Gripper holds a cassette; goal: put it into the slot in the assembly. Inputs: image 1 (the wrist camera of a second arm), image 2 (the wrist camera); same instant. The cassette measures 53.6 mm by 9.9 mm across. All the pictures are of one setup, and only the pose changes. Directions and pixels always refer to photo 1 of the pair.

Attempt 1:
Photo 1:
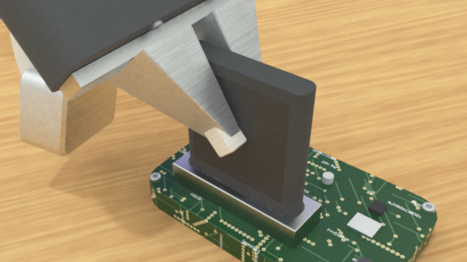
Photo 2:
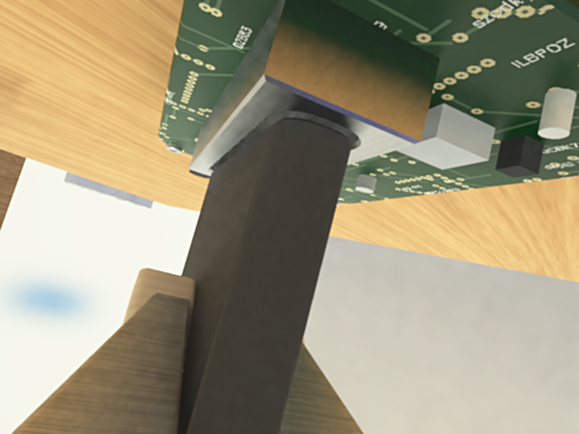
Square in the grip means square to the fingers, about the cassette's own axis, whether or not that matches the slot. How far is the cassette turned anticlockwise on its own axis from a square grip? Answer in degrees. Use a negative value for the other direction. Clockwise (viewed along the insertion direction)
0

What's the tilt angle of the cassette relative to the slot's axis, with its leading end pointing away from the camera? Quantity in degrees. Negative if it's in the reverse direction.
0
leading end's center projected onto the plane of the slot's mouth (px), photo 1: (243, 182)
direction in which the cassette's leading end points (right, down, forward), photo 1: [0.07, 0.76, 0.65]
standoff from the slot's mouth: 0 mm

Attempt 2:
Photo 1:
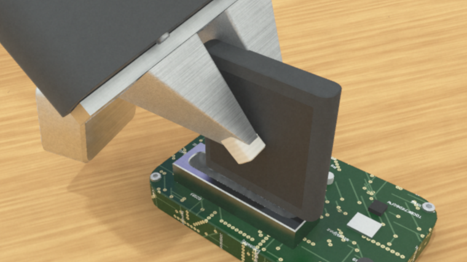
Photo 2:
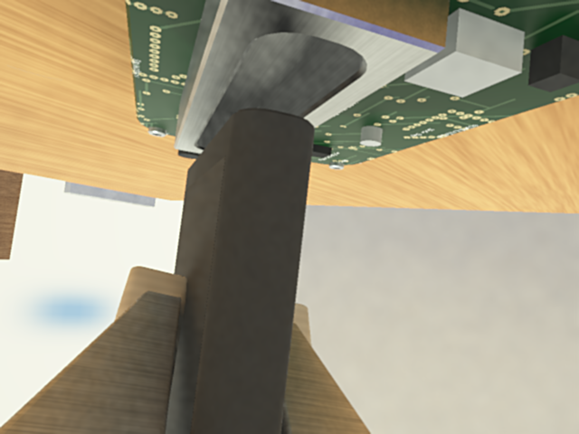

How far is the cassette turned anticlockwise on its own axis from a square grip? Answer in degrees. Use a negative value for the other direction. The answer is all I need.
0

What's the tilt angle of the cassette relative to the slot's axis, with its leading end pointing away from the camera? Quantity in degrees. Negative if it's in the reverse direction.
0
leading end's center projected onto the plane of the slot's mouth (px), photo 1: (260, 192)
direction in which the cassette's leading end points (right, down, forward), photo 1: [0.07, 0.76, 0.65]
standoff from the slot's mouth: 3 mm

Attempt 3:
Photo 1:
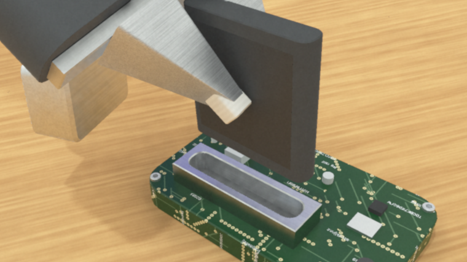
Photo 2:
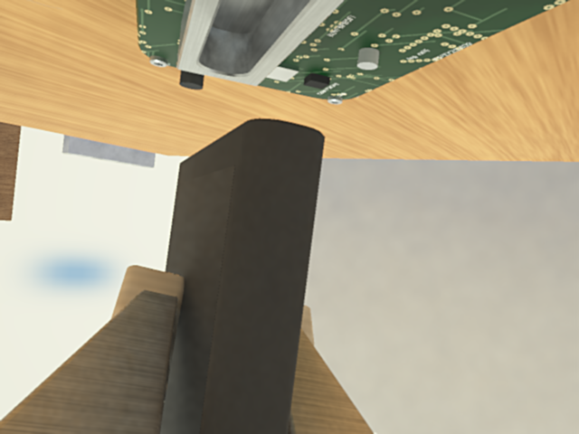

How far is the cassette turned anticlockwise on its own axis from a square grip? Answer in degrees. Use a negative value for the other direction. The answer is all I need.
-4

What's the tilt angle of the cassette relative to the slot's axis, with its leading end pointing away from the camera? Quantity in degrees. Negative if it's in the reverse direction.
0
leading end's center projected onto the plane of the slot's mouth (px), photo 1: (250, 186)
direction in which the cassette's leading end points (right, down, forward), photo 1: [0.12, 0.76, 0.64]
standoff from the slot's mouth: 20 mm

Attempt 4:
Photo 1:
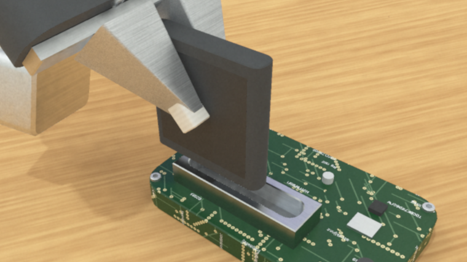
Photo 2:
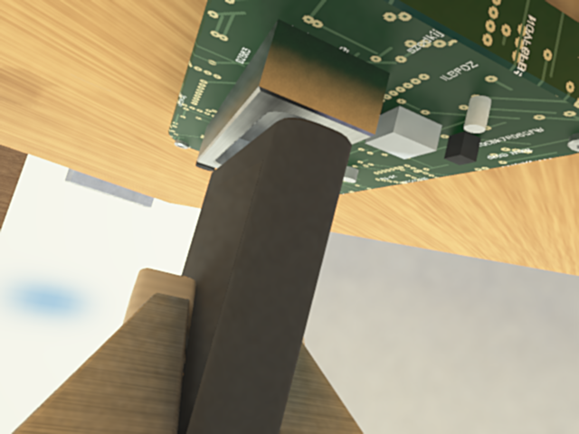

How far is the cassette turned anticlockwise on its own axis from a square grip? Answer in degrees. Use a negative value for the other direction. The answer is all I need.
0

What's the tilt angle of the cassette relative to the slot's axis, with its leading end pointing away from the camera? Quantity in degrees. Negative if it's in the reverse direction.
0
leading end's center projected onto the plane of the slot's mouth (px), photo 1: (210, 169)
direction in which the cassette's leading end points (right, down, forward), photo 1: [0.07, 0.76, 0.65]
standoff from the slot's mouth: 6 mm

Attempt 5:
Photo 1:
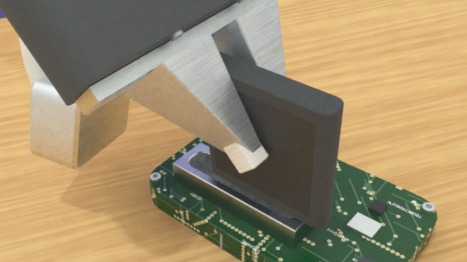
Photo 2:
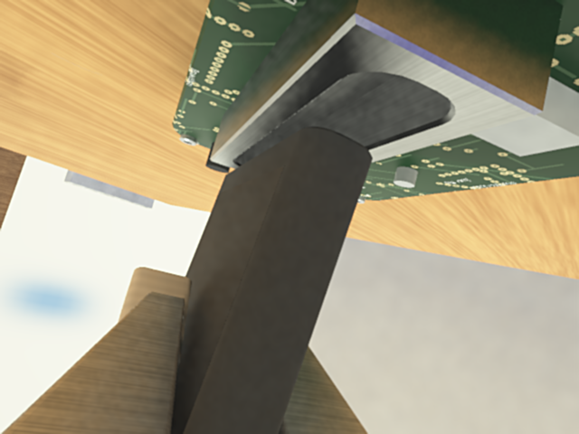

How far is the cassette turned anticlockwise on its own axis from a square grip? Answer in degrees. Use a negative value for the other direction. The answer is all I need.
0

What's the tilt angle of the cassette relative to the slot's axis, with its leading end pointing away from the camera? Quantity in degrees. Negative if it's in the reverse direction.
5
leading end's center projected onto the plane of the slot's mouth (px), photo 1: (267, 194)
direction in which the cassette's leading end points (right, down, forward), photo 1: [0.13, 0.71, 0.70]
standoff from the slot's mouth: 1 mm
